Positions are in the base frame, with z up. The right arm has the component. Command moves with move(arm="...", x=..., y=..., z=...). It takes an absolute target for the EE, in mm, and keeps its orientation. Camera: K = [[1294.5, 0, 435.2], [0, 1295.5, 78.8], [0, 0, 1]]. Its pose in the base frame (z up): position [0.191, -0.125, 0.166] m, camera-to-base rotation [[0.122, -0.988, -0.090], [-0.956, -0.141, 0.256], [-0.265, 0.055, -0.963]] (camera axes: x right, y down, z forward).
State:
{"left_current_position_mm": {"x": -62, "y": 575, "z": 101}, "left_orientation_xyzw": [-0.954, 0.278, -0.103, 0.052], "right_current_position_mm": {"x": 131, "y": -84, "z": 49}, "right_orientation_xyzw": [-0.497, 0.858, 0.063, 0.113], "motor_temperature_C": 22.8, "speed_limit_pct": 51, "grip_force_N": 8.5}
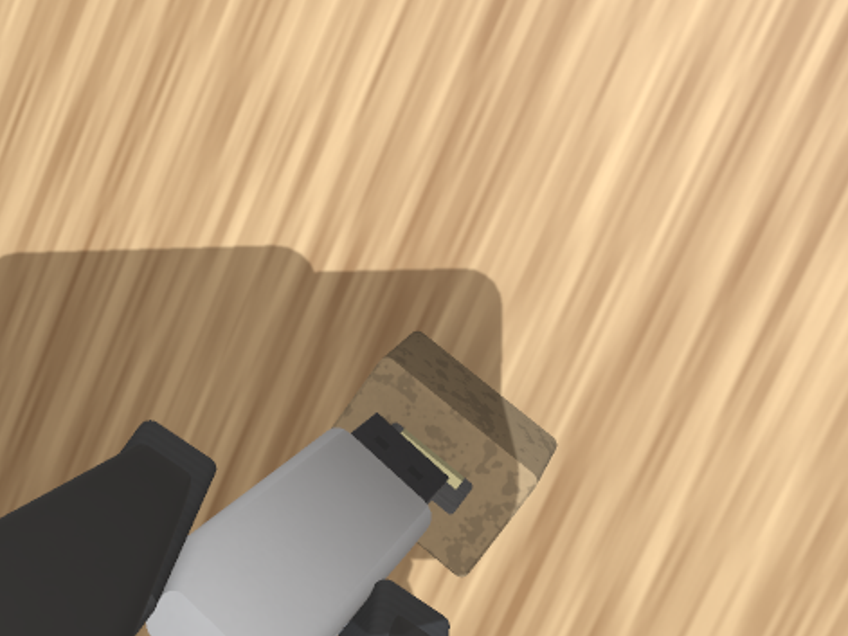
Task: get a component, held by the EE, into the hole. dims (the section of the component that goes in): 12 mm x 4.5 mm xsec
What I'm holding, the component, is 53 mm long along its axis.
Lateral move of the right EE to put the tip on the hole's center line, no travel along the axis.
move(arm="right", x=130, y=-86, z=49)
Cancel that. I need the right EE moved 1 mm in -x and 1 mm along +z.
move(arm="right", x=130, y=-84, z=50)
